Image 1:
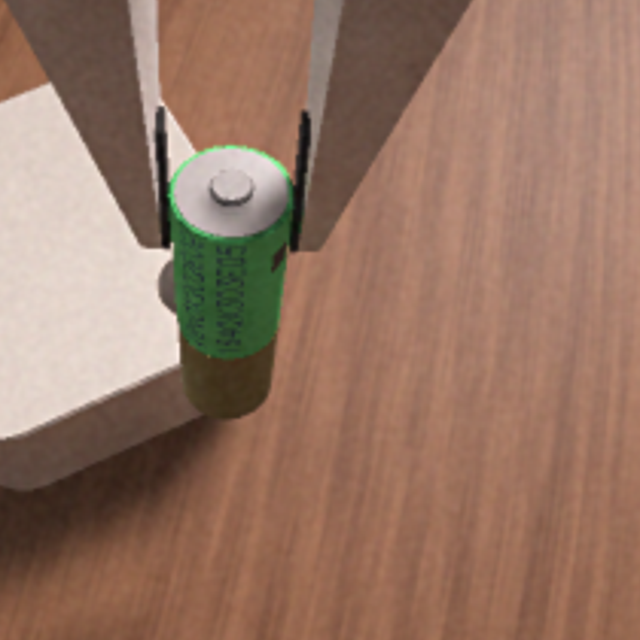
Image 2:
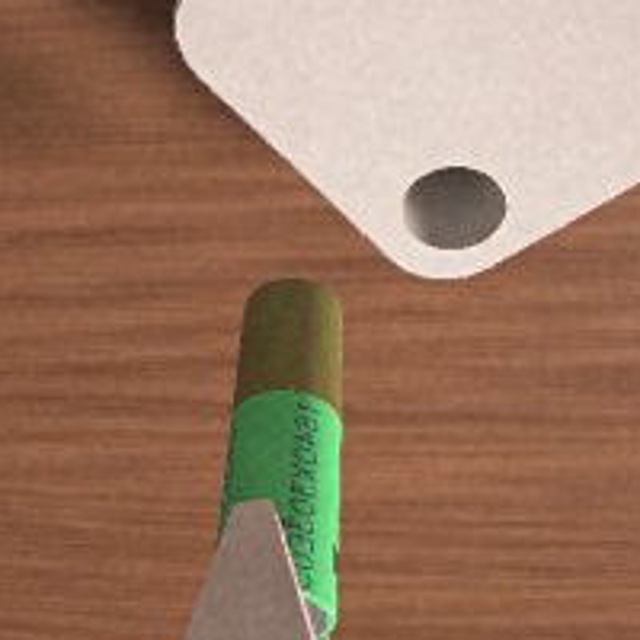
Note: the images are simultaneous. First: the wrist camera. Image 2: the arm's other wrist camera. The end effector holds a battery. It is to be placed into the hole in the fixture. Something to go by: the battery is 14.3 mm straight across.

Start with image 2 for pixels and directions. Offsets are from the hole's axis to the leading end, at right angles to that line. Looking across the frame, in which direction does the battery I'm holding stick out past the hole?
To the left.
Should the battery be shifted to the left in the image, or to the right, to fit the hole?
It should be shifted to the right.
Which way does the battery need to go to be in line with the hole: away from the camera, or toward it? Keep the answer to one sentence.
It needs to go toward the camera.
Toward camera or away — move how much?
9.5 mm toward the camera.
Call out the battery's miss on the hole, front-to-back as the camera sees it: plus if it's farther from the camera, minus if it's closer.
+9.5 mm
